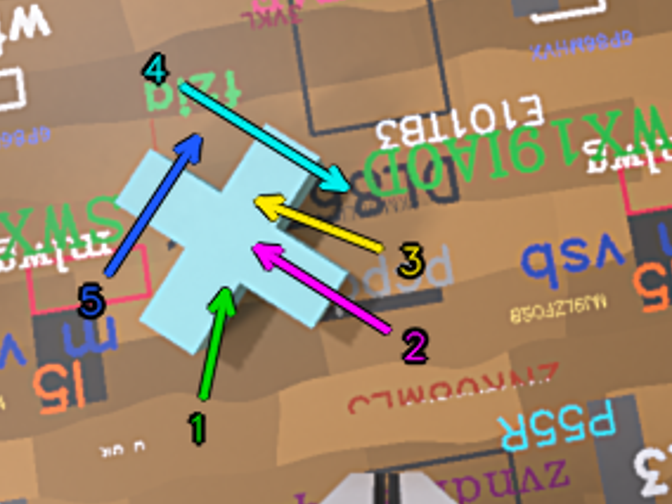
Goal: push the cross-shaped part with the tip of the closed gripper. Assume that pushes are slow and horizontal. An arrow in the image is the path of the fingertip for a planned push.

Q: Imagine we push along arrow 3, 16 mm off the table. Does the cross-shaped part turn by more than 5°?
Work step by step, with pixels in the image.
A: The push goes from [379, 248] to [259, 201].
In the image, it goes mostly left.
The center of mass is at [237, 238].
The push's line passes above the center of mass.
Pushing left, above the center of mass, turns it counterclockwise.
Answer: Yes.
